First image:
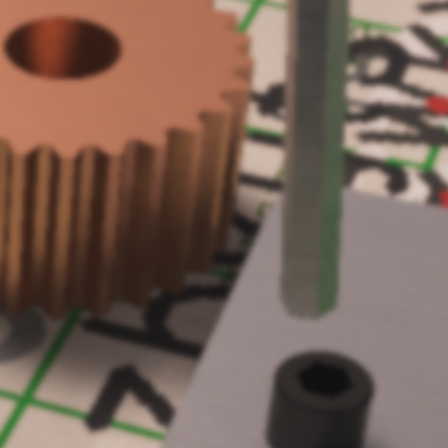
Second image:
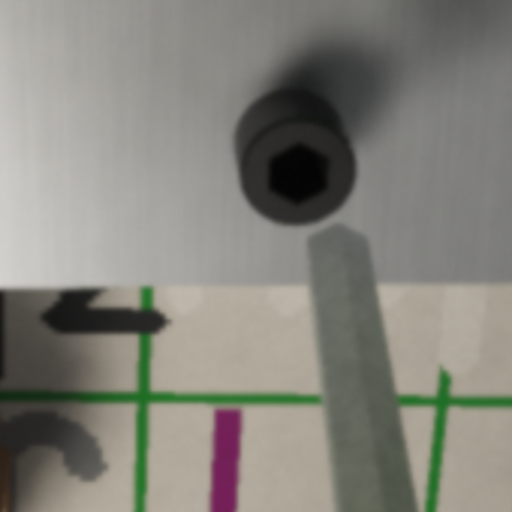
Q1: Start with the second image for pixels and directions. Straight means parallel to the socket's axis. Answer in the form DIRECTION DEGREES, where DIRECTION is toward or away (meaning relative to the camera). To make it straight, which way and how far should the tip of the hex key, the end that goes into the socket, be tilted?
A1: away 6
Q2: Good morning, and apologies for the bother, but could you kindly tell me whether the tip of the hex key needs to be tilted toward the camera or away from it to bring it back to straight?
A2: Away
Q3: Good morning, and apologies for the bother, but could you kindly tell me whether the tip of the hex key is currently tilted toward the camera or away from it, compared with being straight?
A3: Toward
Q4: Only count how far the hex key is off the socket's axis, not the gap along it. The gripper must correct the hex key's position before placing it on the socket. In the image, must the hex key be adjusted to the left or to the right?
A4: To the left
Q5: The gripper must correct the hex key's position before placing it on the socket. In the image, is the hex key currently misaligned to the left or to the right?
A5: To the right
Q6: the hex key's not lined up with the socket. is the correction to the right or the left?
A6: to the left
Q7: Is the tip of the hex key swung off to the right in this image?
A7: Yes.
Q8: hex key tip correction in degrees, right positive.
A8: -4
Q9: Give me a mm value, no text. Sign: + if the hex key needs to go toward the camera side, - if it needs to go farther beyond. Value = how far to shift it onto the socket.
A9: 2.9
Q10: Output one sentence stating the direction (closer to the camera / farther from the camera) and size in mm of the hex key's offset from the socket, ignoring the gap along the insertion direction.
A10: The hex key is 2.9 mm farther from the camera.
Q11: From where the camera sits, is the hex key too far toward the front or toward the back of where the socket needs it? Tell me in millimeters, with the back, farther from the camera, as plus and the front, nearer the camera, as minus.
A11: +2.9 mm
